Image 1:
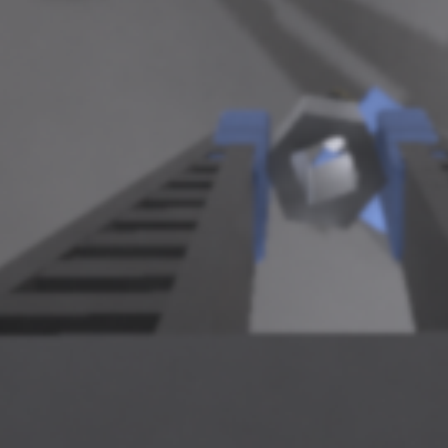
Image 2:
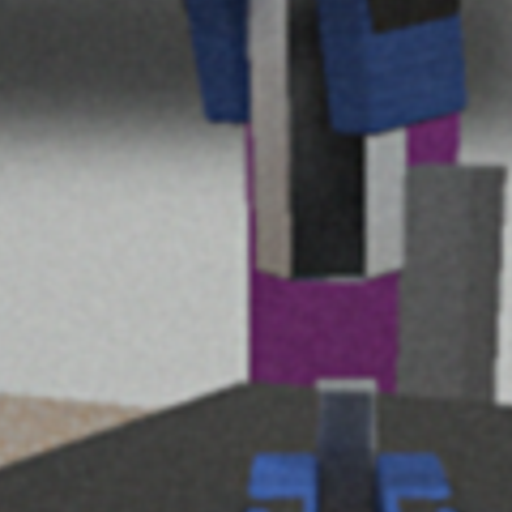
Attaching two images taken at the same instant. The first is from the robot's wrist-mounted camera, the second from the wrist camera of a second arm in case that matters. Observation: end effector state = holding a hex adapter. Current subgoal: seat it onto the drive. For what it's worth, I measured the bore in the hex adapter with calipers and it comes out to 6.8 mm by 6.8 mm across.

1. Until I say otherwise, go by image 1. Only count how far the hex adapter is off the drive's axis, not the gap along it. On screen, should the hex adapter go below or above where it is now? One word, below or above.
above
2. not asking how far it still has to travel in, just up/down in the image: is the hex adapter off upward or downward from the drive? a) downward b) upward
a
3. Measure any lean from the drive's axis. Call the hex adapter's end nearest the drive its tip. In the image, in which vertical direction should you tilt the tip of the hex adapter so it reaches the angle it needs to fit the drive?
Down
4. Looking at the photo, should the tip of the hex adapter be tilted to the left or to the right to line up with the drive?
To the right.
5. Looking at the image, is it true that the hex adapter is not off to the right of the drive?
Yes
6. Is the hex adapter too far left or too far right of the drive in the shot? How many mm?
Left, 1.2 mm
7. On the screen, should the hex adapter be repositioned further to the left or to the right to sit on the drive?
It should be repositioned further to the right.
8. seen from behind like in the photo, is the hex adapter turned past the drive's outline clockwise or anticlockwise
clockwise
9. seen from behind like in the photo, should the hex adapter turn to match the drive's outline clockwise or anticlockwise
anticlockwise
